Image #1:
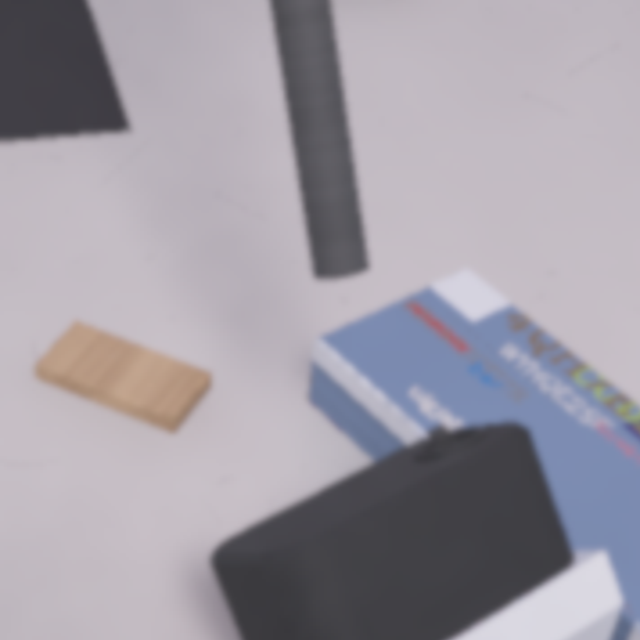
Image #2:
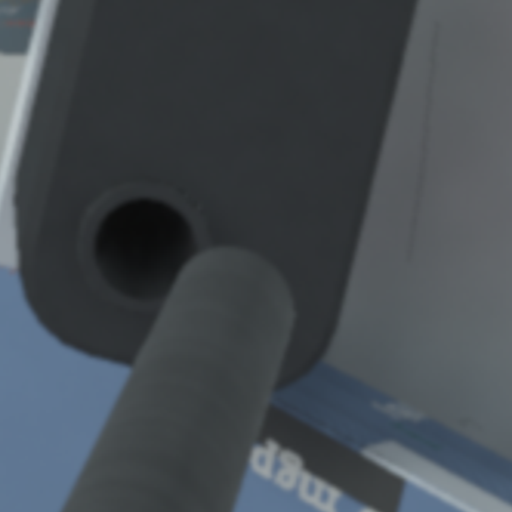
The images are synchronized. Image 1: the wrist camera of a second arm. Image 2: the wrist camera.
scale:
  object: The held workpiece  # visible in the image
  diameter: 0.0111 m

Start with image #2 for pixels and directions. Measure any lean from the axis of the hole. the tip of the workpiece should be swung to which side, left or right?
left
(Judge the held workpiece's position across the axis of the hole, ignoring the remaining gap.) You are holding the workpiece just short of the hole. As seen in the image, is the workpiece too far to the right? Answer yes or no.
Yes
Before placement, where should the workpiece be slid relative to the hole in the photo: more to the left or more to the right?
It should be slid more to the left.
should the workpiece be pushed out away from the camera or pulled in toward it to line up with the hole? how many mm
pushed out away from the camera, 5 mm
